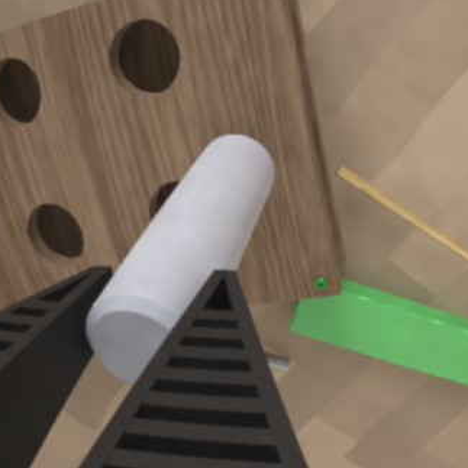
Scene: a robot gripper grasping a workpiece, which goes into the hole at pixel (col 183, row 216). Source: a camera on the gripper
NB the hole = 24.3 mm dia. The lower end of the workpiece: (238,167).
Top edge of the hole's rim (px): (178,181)
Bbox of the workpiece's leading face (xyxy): [208, 138, 269, 196]
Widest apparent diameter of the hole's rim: 74 px
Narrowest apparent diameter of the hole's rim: 64 px
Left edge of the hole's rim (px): (149,216)
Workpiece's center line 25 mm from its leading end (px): (216,205)
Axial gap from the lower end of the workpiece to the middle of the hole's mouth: 5 mm
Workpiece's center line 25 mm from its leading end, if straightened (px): (216,197)
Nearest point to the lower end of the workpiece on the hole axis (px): (177,222)
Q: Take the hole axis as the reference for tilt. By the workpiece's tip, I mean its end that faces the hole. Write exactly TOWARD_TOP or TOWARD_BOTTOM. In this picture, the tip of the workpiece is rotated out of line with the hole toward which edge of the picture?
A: TOWARD_TOP
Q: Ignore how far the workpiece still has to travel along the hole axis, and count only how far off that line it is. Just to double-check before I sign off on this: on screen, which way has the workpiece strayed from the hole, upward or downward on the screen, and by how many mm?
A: Upward, 18 mm
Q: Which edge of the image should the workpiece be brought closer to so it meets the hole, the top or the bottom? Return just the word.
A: bottom
